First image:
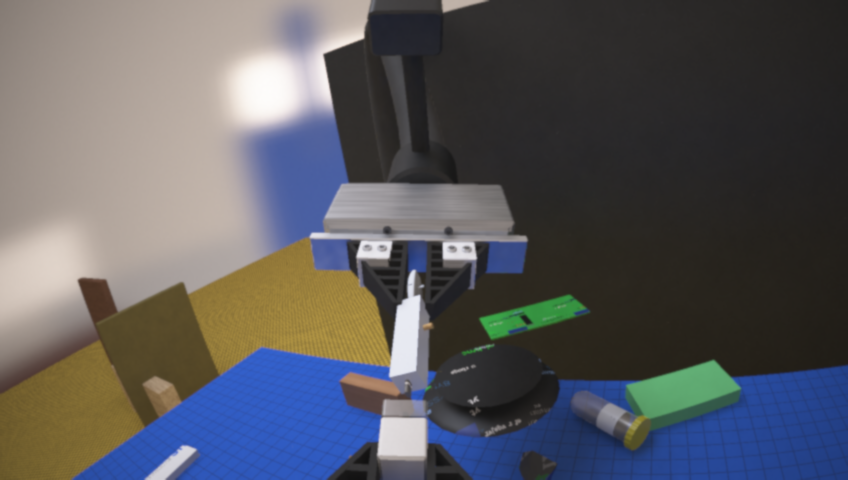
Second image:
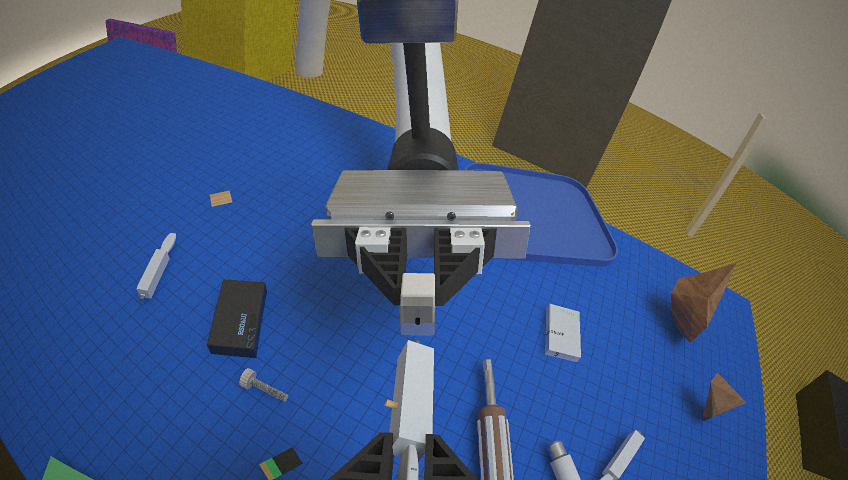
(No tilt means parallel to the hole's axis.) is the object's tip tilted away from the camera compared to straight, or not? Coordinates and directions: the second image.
yes
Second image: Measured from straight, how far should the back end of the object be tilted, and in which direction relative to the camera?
4°, away from the camera
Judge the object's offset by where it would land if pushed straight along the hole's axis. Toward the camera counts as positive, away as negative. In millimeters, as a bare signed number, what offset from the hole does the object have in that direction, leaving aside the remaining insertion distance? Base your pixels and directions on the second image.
-1.7
